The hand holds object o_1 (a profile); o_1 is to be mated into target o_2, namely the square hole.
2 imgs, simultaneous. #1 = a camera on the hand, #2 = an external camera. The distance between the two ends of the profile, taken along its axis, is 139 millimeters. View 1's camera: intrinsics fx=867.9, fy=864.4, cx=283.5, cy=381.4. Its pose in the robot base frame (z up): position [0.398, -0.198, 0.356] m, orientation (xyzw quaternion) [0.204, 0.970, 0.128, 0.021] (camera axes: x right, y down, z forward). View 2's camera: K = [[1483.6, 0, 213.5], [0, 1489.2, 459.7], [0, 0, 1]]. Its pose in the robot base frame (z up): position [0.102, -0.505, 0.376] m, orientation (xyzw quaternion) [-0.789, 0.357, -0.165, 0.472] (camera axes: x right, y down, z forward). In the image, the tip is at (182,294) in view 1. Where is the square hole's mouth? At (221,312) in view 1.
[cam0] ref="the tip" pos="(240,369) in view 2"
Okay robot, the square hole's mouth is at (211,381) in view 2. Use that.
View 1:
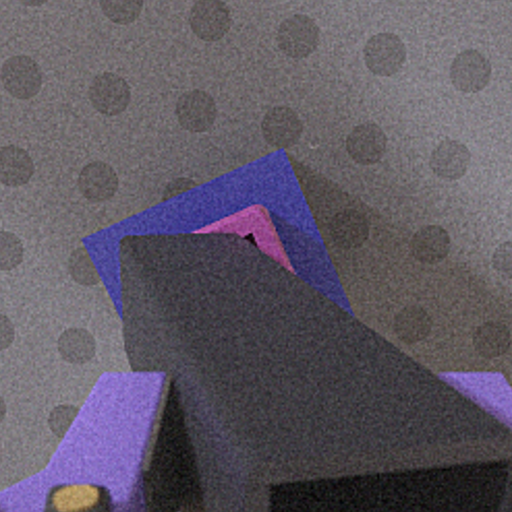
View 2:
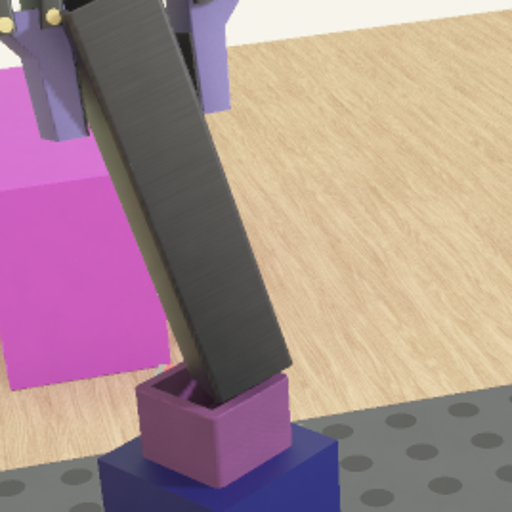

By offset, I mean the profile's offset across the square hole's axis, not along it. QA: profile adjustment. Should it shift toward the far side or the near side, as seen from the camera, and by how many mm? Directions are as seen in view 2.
Far side, 1.8 mm
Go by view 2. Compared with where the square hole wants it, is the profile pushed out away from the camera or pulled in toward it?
Pulled in
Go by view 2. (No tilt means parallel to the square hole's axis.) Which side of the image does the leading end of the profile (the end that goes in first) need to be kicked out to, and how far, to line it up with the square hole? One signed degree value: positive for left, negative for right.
15°
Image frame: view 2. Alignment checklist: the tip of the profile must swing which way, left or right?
left
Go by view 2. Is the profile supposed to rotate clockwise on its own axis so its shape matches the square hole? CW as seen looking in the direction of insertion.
No
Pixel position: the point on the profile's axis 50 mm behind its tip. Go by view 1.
(221,348)
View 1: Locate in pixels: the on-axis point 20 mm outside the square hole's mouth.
(216,327)
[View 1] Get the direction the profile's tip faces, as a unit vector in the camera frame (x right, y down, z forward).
[-0.26, -0.31, 0.92]
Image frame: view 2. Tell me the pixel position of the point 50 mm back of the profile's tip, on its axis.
(193,244)
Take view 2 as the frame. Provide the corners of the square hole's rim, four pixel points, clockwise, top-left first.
(150,386), (210,354), (272,376), (212,410)
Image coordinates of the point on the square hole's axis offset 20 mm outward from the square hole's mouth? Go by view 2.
(206,330)
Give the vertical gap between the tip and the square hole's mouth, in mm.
4.7 mm
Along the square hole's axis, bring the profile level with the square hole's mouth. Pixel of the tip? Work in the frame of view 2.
(241,381)
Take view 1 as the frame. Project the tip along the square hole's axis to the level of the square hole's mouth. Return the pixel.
(184,291)
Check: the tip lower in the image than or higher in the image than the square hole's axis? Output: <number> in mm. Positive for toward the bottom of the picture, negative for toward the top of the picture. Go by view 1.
-5.4
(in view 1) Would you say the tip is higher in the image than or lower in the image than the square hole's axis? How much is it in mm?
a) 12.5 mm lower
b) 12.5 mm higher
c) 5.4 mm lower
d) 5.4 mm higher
d
